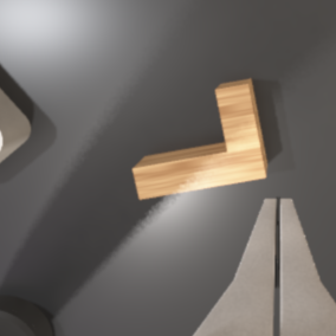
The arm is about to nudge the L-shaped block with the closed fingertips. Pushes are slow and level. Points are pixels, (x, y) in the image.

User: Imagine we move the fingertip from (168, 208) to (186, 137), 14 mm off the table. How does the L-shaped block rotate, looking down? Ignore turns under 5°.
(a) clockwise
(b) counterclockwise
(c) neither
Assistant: a
